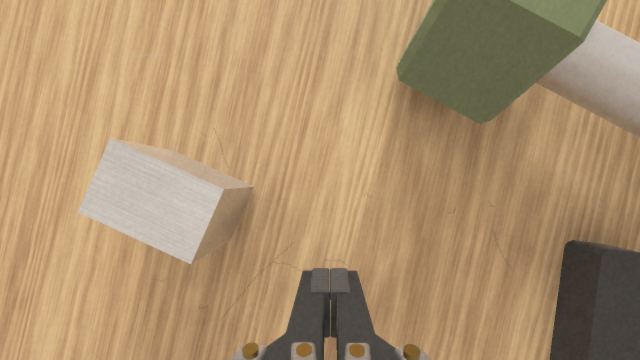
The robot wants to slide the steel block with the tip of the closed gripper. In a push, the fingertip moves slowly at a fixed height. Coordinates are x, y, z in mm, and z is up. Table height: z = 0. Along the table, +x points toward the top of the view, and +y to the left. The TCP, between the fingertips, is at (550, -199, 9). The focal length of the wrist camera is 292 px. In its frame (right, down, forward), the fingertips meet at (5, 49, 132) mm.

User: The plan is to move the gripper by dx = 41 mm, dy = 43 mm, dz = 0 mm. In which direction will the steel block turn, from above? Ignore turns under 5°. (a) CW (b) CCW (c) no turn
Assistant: b

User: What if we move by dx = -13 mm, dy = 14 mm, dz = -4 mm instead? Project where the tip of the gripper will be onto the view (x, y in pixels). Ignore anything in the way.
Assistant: (300, 313)
